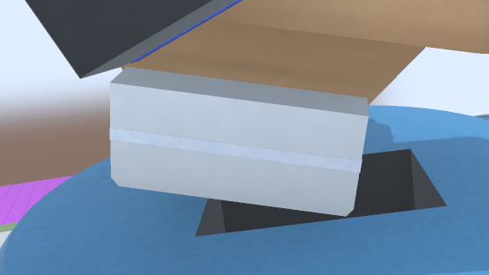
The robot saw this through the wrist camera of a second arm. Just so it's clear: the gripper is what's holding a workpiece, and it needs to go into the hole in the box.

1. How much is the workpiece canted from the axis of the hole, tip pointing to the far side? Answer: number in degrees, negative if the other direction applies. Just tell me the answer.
11
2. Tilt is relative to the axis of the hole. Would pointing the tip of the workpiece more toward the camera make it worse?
No
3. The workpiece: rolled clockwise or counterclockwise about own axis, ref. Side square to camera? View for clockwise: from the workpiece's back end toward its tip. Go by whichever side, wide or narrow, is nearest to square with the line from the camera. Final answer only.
clockwise
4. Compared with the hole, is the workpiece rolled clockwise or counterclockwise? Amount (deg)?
6° clockwise
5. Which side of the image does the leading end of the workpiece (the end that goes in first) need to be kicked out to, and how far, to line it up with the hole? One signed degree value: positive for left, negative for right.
-12°
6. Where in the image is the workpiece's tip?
(245,162)
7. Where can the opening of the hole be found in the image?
(317,186)
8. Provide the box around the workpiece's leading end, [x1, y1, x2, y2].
[118, 119, 347, 216]
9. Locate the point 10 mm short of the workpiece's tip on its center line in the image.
(252,79)
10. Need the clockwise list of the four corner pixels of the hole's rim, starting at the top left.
(216,171), (410,148), (447,206), (195,236)
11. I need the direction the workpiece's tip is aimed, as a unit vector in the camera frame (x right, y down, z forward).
[-0.11, 0.93, 0.35]
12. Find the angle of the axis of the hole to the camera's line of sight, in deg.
67
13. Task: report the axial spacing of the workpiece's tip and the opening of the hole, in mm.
4
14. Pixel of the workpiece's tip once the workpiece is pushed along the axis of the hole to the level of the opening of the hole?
(250,194)
